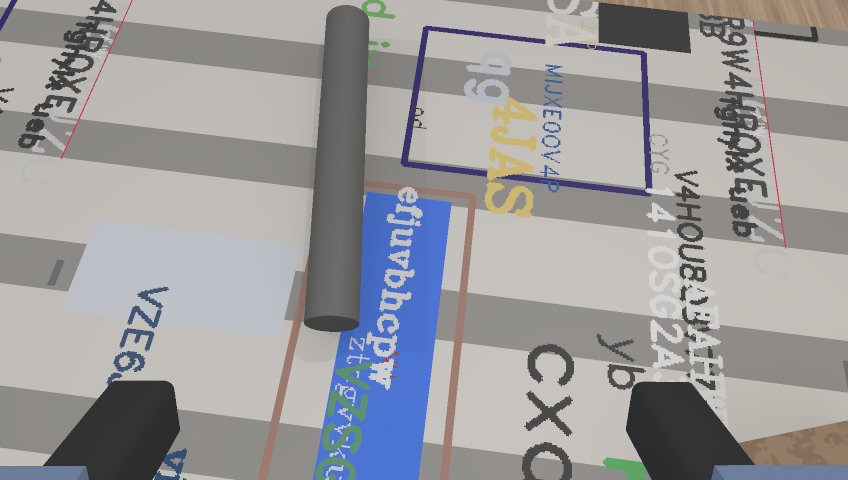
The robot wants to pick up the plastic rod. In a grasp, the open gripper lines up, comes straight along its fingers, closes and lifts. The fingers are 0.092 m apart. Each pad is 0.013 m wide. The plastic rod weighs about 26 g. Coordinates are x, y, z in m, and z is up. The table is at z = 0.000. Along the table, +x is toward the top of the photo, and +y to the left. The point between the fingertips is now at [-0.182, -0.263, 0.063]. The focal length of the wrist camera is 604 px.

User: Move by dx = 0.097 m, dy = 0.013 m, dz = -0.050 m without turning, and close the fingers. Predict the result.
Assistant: It's held firmly, and lifts cleanly.
